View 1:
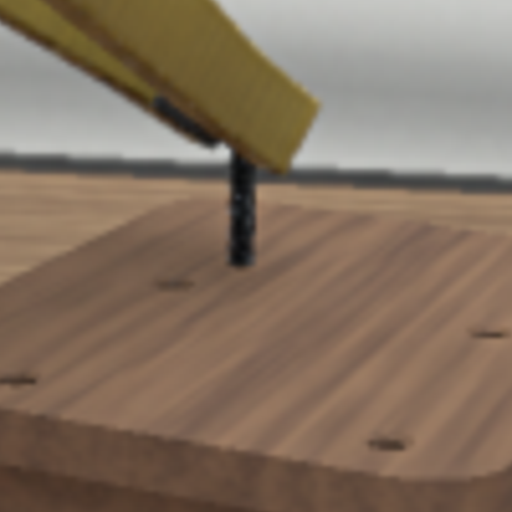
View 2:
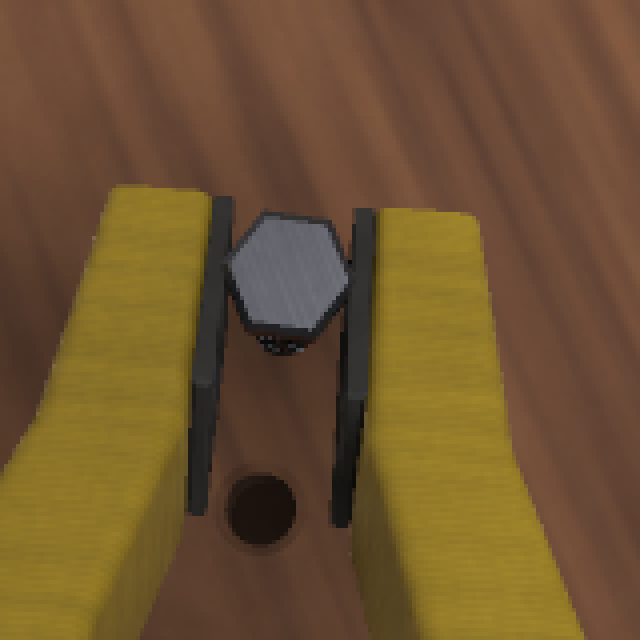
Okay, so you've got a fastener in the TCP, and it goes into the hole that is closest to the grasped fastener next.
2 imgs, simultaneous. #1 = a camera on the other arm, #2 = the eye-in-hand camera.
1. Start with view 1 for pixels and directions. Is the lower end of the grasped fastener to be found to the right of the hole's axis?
Yes
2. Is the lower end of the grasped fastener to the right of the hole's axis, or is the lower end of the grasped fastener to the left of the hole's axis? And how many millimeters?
11.2 mm right
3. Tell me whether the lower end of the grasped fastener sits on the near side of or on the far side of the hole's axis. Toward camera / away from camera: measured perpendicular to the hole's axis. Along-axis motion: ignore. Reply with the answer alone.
Far side
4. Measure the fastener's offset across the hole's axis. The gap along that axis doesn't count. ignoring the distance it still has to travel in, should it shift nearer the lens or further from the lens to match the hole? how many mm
nearer the lens, 9.0 mm
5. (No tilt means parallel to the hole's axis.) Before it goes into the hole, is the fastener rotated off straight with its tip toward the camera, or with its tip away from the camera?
It's rotated with its tip away from the camera.
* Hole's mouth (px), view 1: (172, 283)
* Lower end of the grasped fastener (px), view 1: (240, 263)
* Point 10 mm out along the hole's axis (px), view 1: (174, 224)
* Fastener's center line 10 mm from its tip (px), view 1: (242, 207)
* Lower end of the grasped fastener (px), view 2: (284, 326)
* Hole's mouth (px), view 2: (259, 508)
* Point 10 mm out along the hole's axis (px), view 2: (252, 494)
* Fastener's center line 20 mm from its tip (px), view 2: (286, 298)
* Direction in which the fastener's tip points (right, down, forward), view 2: [-0.03, 0.23, 0.97]
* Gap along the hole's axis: 1.6 mm
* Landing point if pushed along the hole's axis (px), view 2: (285, 330)
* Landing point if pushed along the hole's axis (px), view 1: (240, 272)
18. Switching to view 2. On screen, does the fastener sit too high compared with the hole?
Yes
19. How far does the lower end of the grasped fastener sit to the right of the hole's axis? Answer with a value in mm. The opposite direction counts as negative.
1.9
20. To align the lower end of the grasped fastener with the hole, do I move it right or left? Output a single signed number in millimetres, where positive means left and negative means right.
1.9
